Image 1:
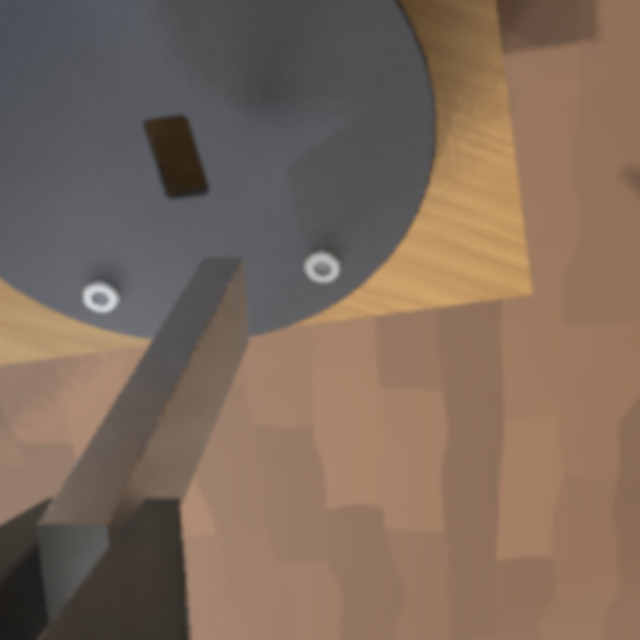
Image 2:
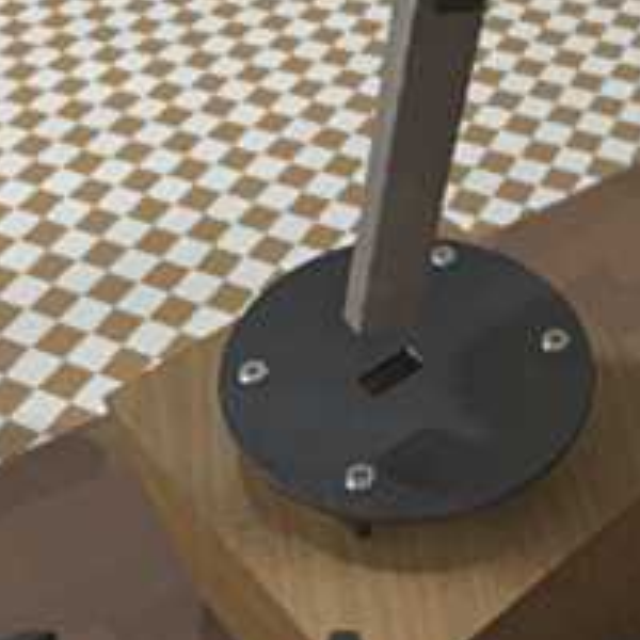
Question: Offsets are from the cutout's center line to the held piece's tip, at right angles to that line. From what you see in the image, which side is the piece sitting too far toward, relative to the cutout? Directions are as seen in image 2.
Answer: The left
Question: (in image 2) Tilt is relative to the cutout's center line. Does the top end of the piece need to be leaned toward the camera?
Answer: Yes
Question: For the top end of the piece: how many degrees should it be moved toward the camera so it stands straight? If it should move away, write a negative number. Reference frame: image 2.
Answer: +9°
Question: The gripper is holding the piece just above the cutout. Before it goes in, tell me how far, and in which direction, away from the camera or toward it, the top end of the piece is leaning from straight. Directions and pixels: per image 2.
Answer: 9 degrees, away from the camera
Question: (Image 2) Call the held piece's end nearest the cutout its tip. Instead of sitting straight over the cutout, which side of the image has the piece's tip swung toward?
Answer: Left
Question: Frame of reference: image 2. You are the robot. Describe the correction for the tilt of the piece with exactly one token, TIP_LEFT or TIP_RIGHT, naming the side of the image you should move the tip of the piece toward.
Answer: TIP_RIGHT
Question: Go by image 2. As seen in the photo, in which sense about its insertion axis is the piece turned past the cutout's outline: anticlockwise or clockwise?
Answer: clockwise
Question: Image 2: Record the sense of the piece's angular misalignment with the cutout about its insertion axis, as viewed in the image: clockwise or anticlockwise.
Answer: clockwise
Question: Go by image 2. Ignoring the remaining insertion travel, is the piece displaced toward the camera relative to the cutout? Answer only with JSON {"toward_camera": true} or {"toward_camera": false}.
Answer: {"toward_camera": true}
